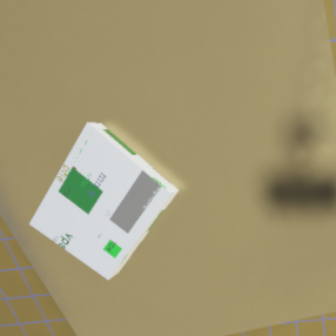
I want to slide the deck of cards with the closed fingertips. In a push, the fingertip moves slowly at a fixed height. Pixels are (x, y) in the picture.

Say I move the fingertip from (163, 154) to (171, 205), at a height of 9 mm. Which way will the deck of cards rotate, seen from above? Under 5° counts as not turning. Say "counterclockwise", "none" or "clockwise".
clockwise
